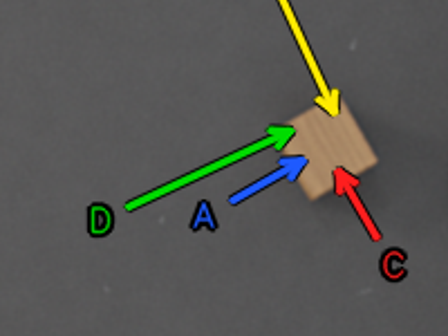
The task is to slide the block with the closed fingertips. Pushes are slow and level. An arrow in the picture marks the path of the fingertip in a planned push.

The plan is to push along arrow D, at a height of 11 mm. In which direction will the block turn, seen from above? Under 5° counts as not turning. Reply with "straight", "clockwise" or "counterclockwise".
clockwise
